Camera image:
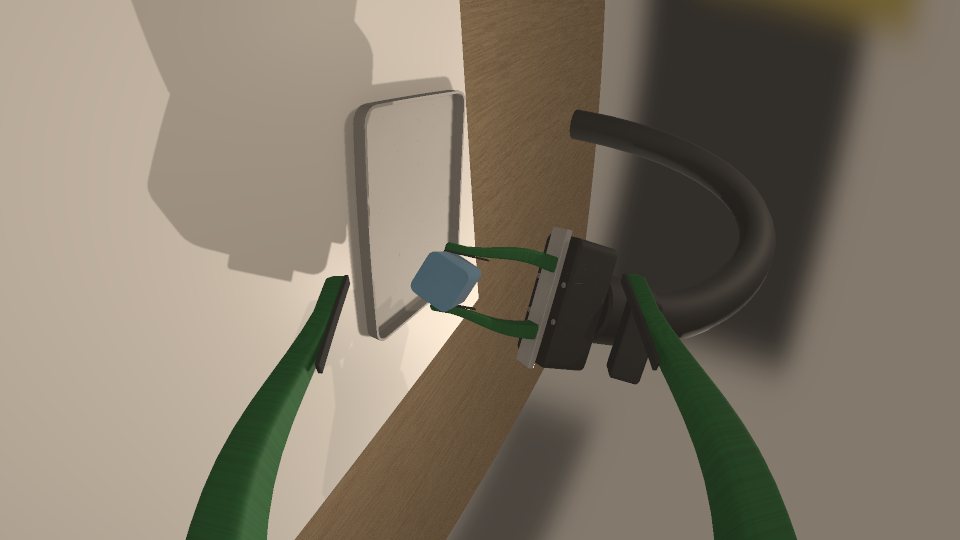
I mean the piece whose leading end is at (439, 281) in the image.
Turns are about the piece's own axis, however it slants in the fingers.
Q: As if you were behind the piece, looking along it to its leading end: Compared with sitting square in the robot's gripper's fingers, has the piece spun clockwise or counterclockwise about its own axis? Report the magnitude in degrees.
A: counterclockwise, 18°
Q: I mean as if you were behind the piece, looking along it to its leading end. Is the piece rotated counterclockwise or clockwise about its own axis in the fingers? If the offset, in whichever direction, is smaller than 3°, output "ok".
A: counterclockwise
